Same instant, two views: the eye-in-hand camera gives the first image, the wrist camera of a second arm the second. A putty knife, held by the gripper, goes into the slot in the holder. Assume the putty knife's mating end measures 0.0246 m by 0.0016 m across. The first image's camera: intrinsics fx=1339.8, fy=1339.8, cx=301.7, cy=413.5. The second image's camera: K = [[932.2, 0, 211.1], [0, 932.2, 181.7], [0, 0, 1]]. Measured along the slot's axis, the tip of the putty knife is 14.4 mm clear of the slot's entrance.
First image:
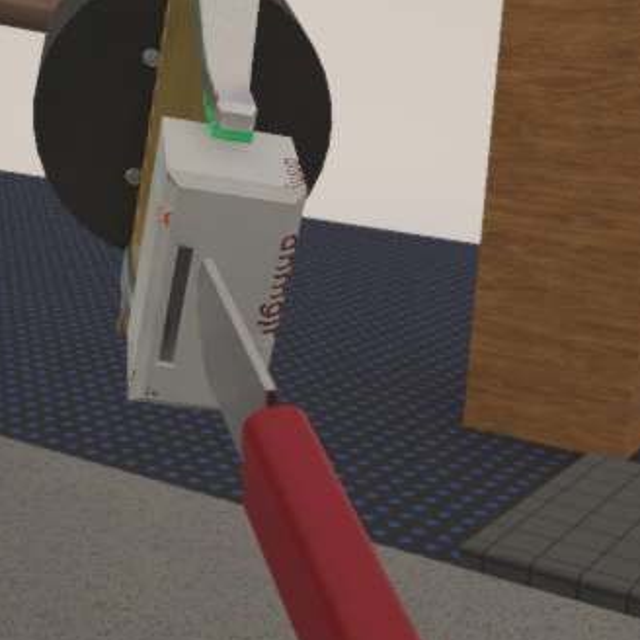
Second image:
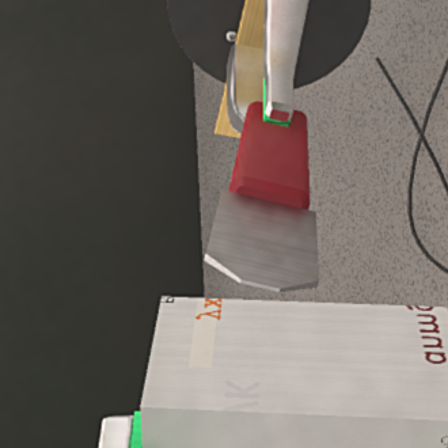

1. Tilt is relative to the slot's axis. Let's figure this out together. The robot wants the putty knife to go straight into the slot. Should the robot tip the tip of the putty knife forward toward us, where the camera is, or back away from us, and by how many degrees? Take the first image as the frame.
Back away from us, 4 degrees.

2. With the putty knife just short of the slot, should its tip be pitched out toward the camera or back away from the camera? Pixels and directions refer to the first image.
Back away from the camera

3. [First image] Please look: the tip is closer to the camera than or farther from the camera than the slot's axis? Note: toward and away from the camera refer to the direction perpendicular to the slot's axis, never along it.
closer

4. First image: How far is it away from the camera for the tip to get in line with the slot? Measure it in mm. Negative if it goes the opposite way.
8.9

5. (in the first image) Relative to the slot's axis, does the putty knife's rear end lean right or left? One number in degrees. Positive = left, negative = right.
-10

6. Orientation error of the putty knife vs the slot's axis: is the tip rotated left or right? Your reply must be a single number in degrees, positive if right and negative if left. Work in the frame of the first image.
-10

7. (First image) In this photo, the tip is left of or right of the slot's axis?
right

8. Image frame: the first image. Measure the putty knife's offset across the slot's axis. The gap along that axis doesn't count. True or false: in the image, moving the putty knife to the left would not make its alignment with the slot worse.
True

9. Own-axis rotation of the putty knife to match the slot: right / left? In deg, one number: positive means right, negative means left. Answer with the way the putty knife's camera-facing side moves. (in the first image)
12

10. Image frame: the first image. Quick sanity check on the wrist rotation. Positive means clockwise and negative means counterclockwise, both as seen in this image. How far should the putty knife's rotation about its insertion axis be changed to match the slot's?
12°

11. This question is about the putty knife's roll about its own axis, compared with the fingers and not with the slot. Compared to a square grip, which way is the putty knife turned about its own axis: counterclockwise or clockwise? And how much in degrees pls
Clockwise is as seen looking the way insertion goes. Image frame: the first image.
clockwise, 1°
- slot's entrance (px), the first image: [175, 307]
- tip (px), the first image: [199, 297]
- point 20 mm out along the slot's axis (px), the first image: [179, 355]
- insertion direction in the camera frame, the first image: [-0.12, -0.52, 0.85]
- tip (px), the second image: [260, 285]
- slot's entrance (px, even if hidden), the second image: [311, 321]
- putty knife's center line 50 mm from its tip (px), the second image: [267, 204]
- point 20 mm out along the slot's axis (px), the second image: [308, 263]
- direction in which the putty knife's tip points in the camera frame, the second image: [-0.09, 0.31, -0.95]
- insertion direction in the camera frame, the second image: [-0.07, 0.47, -0.88]
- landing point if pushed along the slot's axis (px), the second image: [258, 329]
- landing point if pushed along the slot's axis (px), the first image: [195, 264]

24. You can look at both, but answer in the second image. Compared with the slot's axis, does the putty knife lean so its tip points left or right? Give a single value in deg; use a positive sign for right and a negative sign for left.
-1
